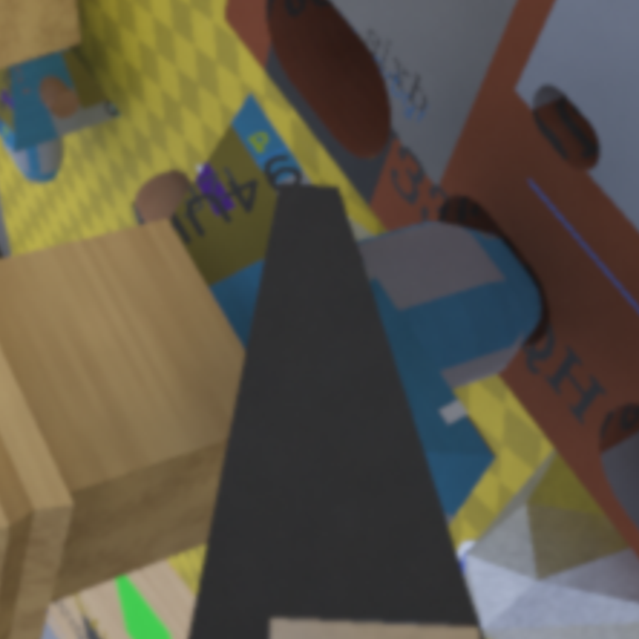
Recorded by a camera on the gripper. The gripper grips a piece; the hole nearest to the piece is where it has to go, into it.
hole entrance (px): (491, 269)
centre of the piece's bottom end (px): (504, 283)
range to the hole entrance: 16.3 cm
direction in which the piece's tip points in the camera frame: [0.85, -0.23, 0.48]
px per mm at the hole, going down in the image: 8.0
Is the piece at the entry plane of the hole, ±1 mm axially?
yes
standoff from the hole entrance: 1 mm
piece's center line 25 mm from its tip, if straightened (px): (340, 363)
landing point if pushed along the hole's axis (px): (510, 280)
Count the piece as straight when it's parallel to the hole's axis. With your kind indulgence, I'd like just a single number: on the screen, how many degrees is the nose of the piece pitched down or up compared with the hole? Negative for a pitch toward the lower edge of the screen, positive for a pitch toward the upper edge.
-7°
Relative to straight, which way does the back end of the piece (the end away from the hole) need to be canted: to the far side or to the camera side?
Far side
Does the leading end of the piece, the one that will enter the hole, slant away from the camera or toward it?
away
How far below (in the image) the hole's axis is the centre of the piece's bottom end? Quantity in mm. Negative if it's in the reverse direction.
2
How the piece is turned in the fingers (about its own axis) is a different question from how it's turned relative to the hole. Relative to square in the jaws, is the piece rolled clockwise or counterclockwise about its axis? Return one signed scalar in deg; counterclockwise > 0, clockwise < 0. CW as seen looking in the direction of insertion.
-12
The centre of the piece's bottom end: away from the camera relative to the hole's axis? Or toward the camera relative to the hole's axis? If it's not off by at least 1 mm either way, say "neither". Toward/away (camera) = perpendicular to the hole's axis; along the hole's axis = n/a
toward
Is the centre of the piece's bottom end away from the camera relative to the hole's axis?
no
